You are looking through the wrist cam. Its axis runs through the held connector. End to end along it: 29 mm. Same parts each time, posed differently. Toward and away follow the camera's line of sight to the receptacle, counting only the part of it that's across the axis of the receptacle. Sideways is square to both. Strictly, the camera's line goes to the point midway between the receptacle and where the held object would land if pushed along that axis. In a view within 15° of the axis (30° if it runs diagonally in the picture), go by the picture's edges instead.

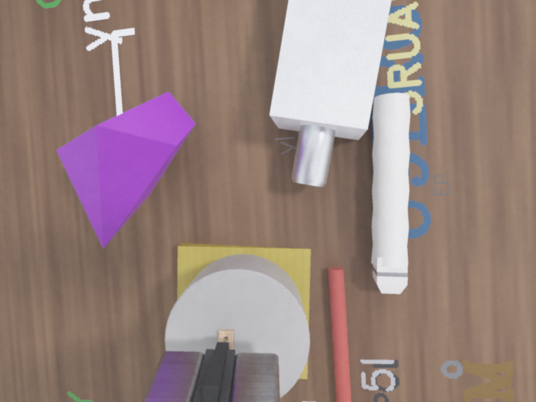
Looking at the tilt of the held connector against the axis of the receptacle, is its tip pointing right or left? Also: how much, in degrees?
0°
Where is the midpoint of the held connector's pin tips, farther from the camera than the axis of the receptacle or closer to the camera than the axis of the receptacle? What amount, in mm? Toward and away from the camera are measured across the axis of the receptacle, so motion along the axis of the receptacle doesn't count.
0.0 mm
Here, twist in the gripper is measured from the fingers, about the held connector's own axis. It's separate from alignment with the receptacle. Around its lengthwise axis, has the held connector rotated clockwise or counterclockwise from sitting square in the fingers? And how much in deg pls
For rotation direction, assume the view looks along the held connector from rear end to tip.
0°
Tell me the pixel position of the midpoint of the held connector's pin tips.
(225, 343)
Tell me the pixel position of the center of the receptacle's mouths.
(225, 343)
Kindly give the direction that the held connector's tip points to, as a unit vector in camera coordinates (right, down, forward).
[0.00, -0.04, 1.00]
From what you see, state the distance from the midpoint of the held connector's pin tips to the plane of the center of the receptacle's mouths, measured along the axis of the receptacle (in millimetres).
0.1 mm

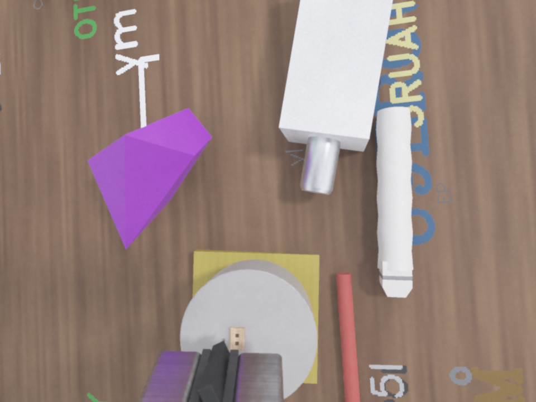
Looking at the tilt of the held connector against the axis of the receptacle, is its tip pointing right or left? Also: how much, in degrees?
left, 4°
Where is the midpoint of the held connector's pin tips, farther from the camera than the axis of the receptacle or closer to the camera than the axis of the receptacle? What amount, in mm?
closer, 0.1 mm
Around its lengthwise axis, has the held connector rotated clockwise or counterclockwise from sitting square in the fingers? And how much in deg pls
counterclockwise, 27°
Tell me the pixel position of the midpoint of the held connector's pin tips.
(225, 343)
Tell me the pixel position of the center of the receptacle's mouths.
(236, 339)
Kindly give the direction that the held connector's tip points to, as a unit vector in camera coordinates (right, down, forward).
[0.00, -0.04, 1.00]
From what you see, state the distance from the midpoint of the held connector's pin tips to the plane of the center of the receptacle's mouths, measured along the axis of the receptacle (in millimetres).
6.4 mm

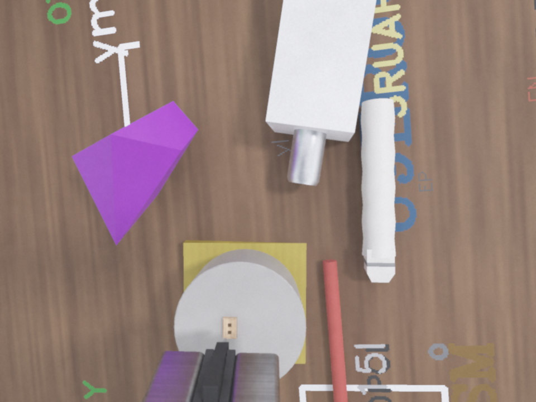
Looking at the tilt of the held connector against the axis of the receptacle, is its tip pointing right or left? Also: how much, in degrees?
0°
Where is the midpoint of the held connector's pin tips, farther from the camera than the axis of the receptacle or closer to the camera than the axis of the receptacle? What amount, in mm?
closer, 0.1 mm
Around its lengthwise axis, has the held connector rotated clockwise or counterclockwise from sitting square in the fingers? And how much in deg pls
counterclockwise, 1°
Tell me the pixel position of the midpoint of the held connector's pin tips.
(225, 343)
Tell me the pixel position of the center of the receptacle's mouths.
(229, 329)
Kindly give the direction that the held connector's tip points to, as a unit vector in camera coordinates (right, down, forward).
[0.00, -0.05, 1.00]
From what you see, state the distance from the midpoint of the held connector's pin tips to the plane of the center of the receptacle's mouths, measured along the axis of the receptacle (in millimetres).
11.1 mm
